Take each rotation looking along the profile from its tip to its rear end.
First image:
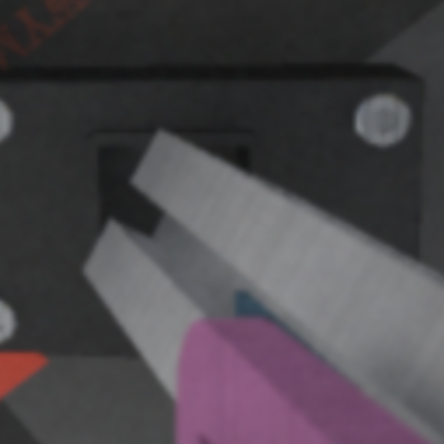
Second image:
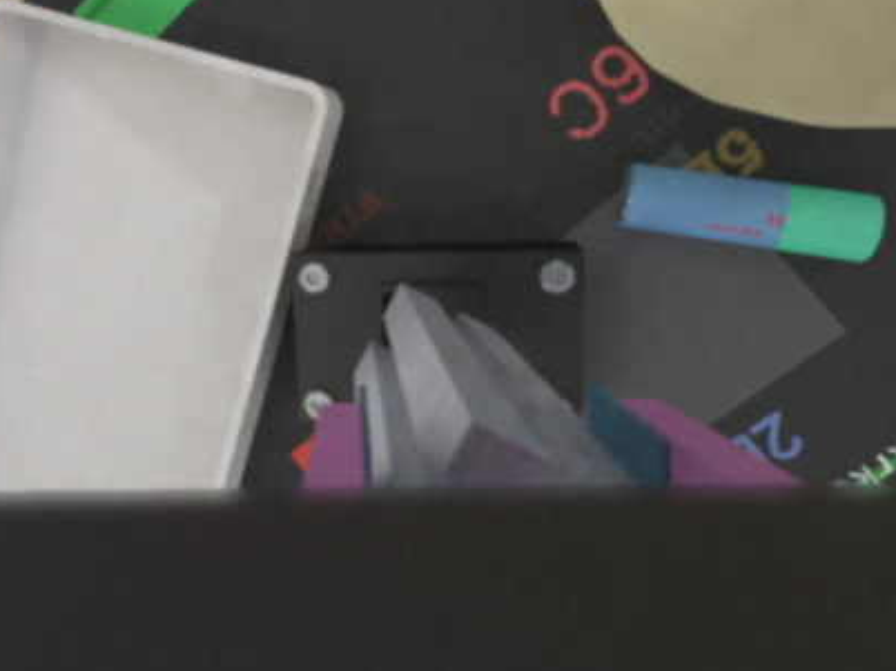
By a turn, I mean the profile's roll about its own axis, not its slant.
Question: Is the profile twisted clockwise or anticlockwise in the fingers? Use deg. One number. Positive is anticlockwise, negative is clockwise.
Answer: 28
